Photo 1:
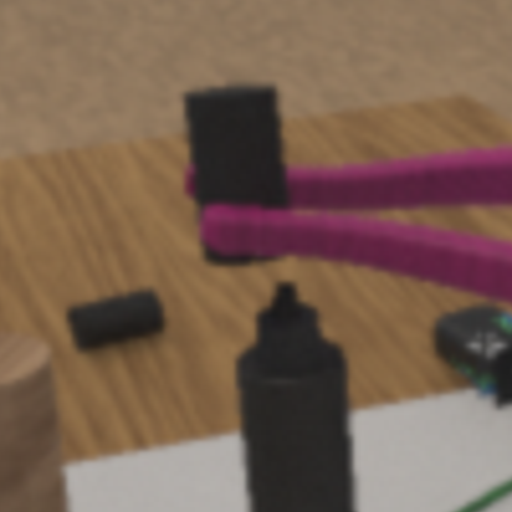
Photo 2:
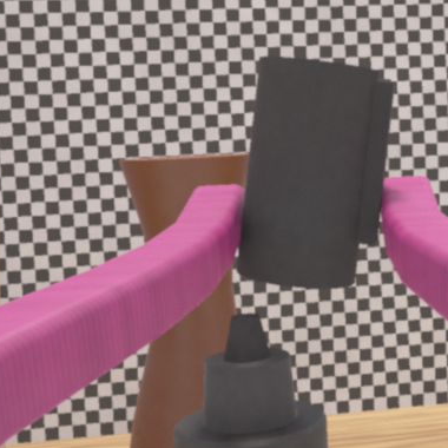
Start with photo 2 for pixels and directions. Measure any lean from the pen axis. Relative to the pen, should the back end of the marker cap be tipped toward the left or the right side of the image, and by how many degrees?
Toward the left side, 9 degrees

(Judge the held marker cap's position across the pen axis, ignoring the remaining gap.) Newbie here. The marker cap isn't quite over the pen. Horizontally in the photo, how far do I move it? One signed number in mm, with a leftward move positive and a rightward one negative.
+7 mm

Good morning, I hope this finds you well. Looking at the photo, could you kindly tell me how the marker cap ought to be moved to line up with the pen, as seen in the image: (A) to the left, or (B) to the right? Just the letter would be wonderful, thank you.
A

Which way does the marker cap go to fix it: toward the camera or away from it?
Toward the camera, 4 mm.

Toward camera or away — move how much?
4 mm toward the camera.

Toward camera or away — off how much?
4 mm away from the camera.
